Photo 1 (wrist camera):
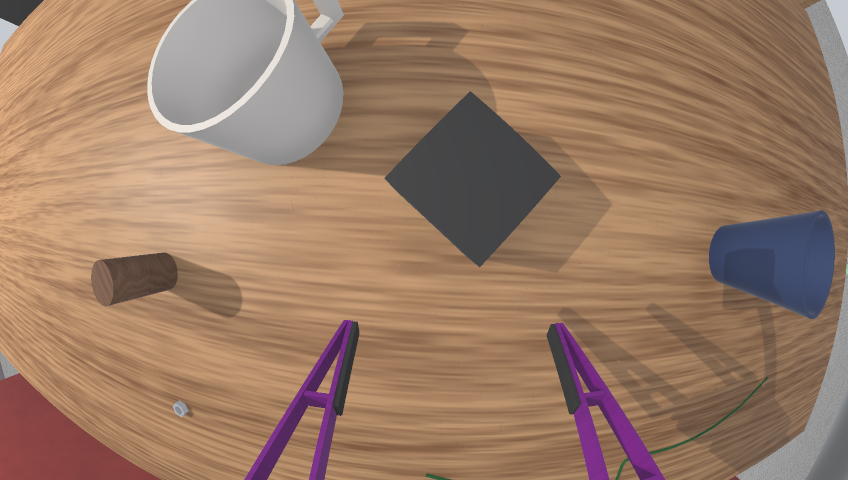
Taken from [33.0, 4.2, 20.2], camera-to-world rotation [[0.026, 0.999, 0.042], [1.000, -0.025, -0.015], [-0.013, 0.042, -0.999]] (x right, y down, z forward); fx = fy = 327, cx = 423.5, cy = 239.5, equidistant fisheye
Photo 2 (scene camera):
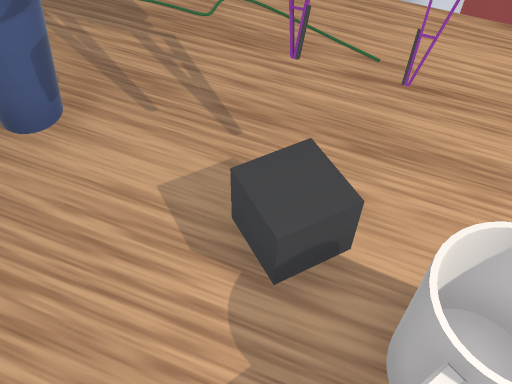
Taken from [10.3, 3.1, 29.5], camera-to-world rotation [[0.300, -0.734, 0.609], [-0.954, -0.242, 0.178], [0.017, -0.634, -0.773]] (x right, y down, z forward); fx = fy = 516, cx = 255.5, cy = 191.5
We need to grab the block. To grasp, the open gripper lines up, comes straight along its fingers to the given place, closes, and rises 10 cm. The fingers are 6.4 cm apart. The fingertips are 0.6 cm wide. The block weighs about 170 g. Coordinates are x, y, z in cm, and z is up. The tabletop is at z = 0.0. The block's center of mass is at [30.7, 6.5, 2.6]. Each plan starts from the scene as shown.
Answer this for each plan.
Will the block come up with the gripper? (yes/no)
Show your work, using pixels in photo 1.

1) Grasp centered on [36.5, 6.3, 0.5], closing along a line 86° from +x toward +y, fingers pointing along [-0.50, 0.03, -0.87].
Open fingertips: [411, 281] and [514, 284]
Their height above the table: 0.5 cm
Way in: clear.
Between the pads: nothing. They close 1.6 cm to the side of it.
Answer: no

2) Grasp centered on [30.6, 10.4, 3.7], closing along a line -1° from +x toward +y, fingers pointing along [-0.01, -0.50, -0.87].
Open fingertips: [540, 121] and [544, 239]
Their height above the table: 3.7 cm
Way in: clear.
The fingers overlap it by 1.3 cm from their tips.
They meet a corner or a slope.
That's too steep for friction to hold.
Answer: no
